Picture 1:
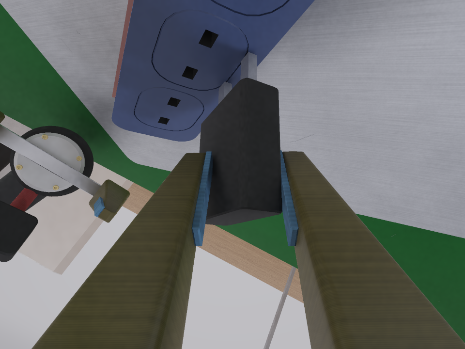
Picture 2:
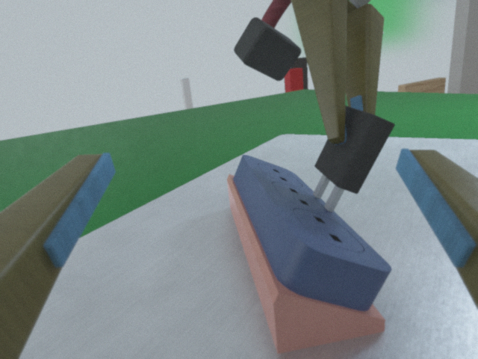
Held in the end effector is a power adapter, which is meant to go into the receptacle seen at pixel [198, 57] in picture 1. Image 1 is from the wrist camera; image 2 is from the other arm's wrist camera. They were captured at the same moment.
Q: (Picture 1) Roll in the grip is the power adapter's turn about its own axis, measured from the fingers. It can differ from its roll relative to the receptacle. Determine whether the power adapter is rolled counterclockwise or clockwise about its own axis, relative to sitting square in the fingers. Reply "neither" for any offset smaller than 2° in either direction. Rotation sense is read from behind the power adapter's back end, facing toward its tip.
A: Clockwise
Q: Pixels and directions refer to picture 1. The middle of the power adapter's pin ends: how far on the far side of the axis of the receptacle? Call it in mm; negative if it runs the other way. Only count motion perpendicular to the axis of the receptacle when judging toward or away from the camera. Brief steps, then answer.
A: Picture 1: tip at (236, 72), receptacle at (198, 57)
Picture 2: tip at (321, 203), receptacle at (298, 196)
Let g be the gap along the axis, d the offset away from picture 1's camera, and s the offset to the right in picture 1
s ≈ 16.6 mm
In picture 1 it looks 4.1 mm out along the axis: 0.75 g + 0.66 d - 0.06 s = 4.1
In picture 2 it looks 2.3 mm out along the axis: 0.98 g - 0.14 d + 0.16 s = 2.3
Solving: g = 0.6 mm, d = 7.0 mm
Answer: 7.0
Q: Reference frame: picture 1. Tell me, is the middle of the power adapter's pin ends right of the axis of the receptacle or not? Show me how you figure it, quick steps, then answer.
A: Tip at (236, 72), receptacle at (198, 57)
Gap along the axis ≈ 0.6 mm
Pushed straight in, it lands at (236, 71)
Its miss has a component of 38.4 px right
Scale that way ≈ 2.31 px/mm
Offset = 38.4 / 2.31 = 16.6 mm
Answer: Yes
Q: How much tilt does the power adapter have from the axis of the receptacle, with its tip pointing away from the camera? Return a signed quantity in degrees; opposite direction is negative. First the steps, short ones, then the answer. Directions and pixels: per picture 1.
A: Tip at (236, 72)
50 mm back along its center line: (233, 179)
If it were straight, that would be at (234, 178)
The difference has a component of 1.4 px away from the camera
At about 0.82 px/mm, that's 1.4 / 0.82 = 1.7 mm
Its back end leans asin(1.7 / 50) = 2° that way, so its tip points towards the camera
Answer: -2
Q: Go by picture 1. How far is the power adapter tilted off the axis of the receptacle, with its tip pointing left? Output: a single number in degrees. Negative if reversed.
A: 0
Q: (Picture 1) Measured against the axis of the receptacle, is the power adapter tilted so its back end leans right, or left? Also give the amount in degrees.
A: 0°
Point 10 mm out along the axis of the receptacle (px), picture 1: (197, 77)
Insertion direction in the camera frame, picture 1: [0.02, -0.94, 0.33]
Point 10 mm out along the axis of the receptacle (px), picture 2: (304, 182)
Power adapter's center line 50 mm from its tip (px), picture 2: (356, 136)
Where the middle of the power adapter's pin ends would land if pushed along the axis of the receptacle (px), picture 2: (321, 204)
